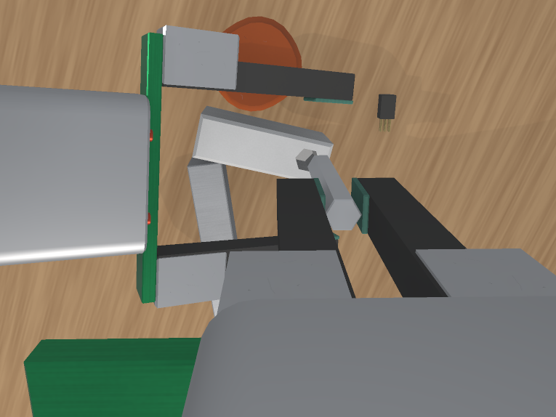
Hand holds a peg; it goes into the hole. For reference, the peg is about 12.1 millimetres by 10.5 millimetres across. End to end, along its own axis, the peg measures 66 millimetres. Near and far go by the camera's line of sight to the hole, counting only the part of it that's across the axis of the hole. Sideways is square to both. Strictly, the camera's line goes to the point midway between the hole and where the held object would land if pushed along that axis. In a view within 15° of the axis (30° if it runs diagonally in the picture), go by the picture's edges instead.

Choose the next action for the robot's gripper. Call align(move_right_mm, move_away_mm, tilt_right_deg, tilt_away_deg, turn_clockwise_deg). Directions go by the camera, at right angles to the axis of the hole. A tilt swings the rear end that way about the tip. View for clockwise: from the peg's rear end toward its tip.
align(-4.0, 1.3, 2, 2, 14)
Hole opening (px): [307, 160]
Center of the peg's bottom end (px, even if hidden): [320, 166]
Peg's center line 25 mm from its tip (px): [327, 180]
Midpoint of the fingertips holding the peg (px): [334, 194]
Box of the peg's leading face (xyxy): [309, 155, 331, 176]
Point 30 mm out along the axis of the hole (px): [316, 175]
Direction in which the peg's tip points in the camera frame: [-0.01, -0.25, 0.97]
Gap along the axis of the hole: 2.5 cm
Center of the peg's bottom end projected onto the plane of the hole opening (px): [312, 154]
